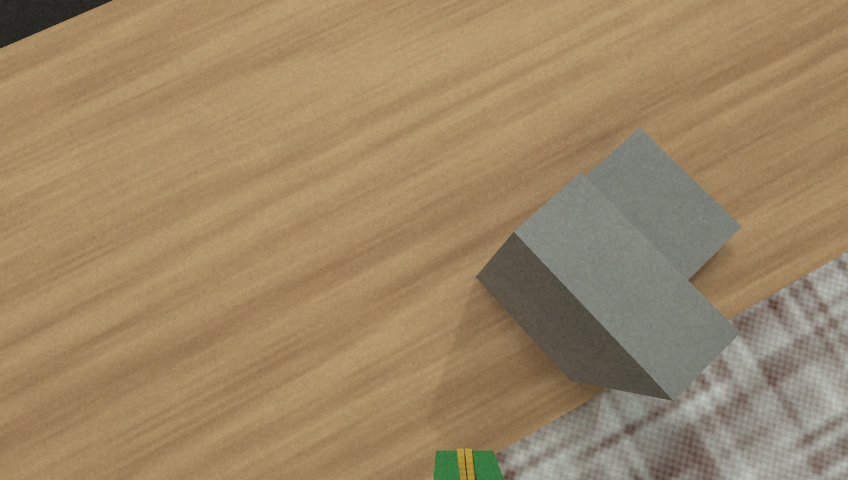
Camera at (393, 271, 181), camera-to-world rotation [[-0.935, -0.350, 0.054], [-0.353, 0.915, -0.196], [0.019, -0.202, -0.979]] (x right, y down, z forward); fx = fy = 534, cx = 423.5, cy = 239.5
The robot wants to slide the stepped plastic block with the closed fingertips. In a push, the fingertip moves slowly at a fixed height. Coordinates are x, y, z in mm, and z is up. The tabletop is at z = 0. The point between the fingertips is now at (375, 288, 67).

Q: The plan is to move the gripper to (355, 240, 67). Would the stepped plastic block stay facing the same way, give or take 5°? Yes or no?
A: Yes

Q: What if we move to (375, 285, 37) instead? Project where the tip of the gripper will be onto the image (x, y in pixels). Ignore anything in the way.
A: (456, 427)

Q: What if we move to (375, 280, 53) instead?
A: (469, 417)
